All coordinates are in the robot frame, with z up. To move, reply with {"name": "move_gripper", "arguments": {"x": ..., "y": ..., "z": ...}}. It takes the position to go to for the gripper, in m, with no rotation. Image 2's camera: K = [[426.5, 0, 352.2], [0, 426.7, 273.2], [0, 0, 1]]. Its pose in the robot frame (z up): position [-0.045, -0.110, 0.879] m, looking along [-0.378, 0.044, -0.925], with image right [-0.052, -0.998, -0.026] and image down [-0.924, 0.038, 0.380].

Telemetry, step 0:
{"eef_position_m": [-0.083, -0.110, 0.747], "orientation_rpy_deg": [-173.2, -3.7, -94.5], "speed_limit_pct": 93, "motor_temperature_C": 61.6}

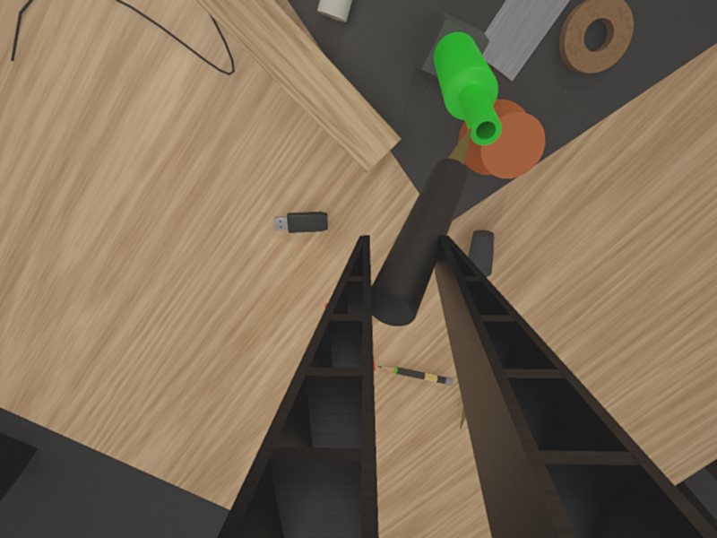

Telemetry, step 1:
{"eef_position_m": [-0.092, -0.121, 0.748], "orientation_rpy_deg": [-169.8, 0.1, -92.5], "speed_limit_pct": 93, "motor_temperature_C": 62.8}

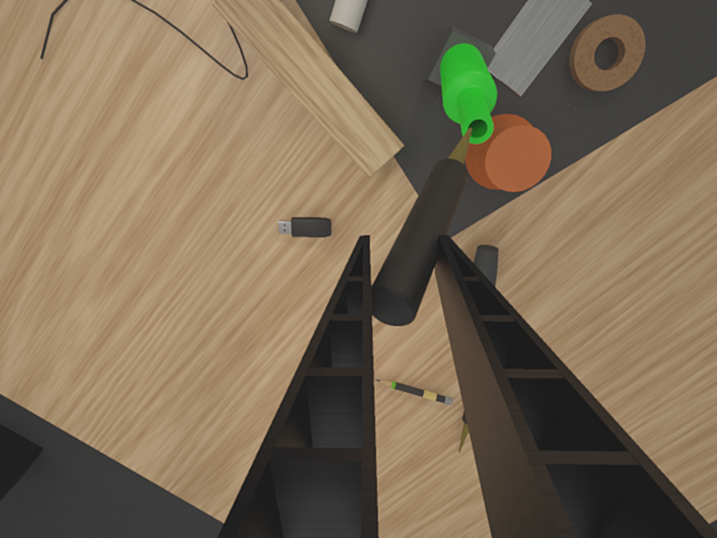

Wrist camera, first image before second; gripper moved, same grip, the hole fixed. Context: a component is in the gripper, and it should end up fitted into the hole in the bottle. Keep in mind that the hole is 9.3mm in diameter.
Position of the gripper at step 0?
[-0.083, -0.110, 0.747]
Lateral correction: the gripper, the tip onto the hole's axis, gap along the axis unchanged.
{"name": "move_gripper", "arguments": {"x": -0.092, "y": -0.125, "z": 0.748}}
